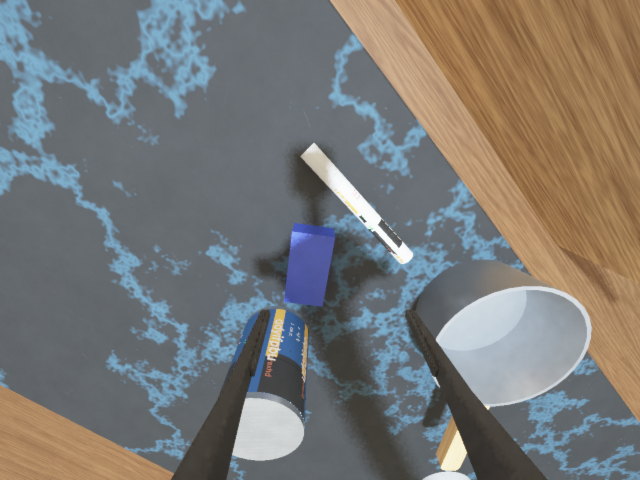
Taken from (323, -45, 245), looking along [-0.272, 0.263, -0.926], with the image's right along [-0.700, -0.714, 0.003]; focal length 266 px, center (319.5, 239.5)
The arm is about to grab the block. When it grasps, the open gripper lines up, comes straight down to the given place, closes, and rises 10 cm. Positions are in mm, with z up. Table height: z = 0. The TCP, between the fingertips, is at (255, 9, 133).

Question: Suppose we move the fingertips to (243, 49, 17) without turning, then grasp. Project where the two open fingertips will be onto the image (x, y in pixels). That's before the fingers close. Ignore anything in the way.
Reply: (272, 268) and (343, 268)

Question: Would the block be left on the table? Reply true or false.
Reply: false
